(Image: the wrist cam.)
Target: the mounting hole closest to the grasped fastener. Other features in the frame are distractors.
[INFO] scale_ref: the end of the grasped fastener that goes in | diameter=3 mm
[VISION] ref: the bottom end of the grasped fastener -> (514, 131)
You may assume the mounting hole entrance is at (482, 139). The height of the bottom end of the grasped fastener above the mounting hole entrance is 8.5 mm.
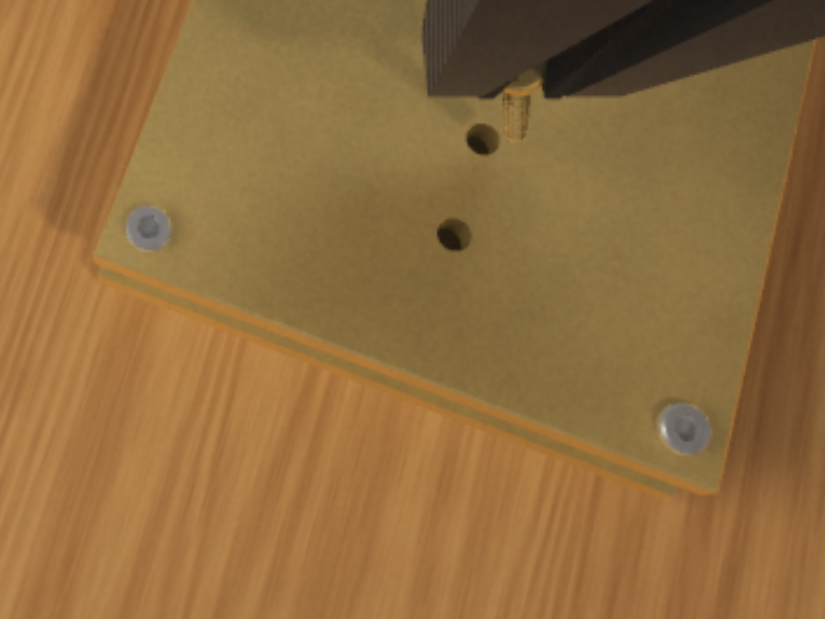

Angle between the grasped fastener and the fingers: 16 deg
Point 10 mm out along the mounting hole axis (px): (502, 116)

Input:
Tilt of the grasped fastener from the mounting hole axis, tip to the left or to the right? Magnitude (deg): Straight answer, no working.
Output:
Right, 13 deg

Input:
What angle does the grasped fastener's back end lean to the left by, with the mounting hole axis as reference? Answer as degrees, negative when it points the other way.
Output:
13
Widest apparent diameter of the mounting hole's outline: 34 px
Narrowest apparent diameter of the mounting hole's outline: 31 px
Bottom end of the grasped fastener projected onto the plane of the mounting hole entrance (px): (497, 150)

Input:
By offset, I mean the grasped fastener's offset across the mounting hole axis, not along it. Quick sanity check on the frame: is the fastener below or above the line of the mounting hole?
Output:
Below

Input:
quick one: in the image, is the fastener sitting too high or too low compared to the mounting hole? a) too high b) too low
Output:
b

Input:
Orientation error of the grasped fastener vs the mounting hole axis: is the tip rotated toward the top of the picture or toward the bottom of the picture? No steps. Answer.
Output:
Down

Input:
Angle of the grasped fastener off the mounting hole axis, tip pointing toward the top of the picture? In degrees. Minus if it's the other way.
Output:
-3
